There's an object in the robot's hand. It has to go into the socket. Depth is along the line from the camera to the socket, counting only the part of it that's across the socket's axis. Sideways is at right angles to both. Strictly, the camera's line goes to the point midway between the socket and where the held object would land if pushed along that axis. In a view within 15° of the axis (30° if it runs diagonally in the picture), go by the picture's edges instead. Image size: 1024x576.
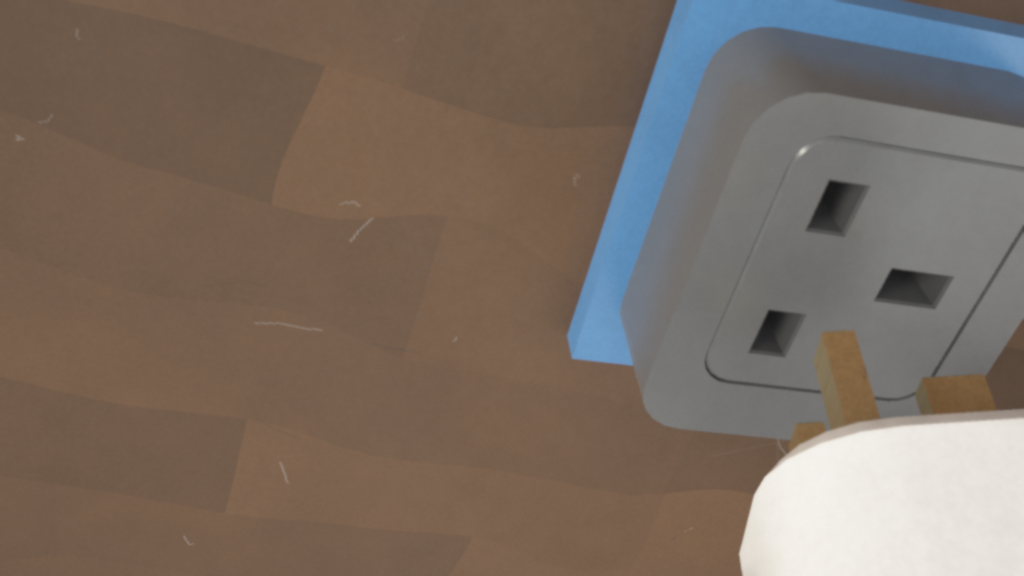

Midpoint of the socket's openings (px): [866, 282]
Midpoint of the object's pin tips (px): [890, 385]
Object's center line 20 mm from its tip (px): [933, 525]
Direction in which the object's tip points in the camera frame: [-0.03, -0.79, 0.61]
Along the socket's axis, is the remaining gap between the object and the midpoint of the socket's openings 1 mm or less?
No
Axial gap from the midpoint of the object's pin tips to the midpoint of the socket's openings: 16.2 mm
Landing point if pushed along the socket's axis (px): [847, 309]
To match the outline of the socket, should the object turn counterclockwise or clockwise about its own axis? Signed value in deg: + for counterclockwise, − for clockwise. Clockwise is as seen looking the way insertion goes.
-18
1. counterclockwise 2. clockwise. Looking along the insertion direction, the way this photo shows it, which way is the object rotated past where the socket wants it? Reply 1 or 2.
1
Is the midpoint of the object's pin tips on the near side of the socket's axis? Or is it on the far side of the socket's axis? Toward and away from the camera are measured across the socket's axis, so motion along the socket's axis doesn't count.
Far side
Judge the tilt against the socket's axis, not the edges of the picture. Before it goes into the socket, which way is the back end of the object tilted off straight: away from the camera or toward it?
The back end is tilted 11° away from the camera.
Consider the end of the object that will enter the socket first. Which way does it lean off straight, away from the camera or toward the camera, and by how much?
Toward the camera, 11°
